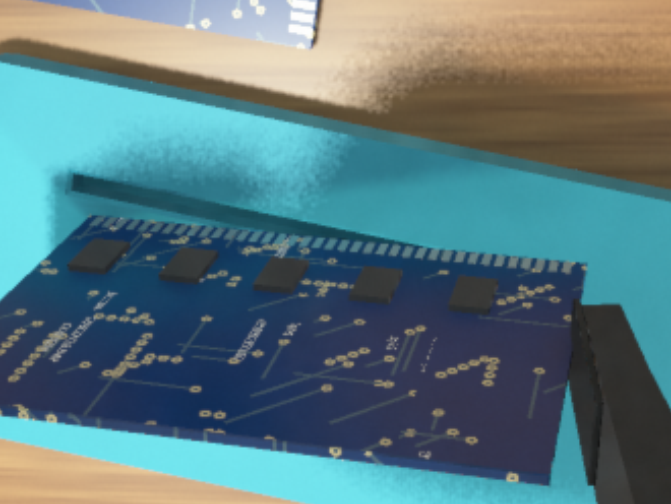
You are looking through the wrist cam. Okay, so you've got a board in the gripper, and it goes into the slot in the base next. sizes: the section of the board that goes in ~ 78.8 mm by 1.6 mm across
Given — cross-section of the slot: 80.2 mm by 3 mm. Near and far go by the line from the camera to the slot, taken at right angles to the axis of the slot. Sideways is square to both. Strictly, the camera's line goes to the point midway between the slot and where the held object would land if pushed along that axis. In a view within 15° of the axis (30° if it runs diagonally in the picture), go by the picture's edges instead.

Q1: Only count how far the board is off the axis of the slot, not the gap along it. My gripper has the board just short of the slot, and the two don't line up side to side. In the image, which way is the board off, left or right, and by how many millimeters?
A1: Right, 2.5 mm
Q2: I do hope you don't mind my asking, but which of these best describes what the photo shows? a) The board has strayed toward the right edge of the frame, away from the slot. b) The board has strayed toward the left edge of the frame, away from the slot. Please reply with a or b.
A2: a
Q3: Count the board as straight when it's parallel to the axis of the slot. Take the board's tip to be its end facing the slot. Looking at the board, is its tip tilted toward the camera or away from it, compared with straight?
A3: toward
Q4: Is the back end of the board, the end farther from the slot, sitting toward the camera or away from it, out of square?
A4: Away from it
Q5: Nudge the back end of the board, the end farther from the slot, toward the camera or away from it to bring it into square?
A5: Toward the camera
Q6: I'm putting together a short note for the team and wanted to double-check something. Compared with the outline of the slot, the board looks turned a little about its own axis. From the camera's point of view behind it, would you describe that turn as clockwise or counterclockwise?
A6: Counterclockwise
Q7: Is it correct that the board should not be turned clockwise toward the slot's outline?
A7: No
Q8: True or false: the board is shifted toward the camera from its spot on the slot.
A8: True
